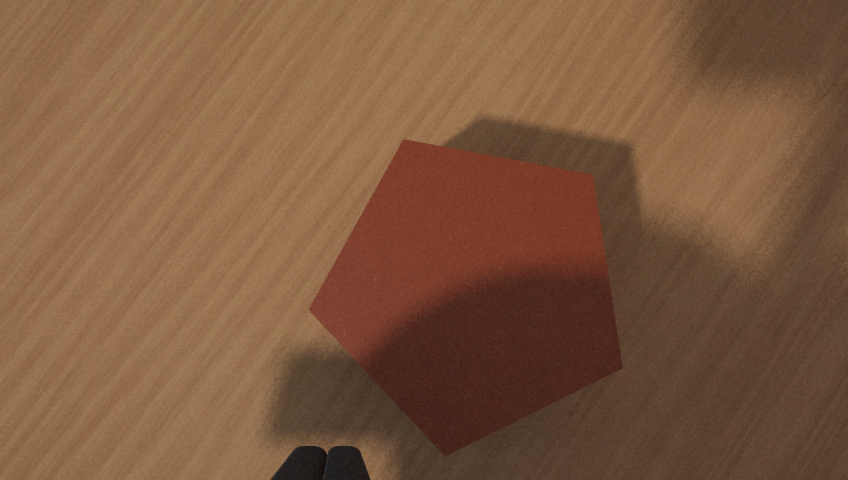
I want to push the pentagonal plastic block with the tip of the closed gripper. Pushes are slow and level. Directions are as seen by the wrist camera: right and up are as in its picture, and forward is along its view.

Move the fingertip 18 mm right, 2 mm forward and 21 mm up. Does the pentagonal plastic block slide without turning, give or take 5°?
Yes

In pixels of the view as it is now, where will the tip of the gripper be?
(429, 339)

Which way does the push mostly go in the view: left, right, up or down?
up

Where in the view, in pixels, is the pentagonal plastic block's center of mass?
(467, 287)

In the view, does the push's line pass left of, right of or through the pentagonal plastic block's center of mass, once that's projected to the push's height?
Through it

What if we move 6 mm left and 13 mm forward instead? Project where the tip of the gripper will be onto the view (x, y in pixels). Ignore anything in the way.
(307, 438)
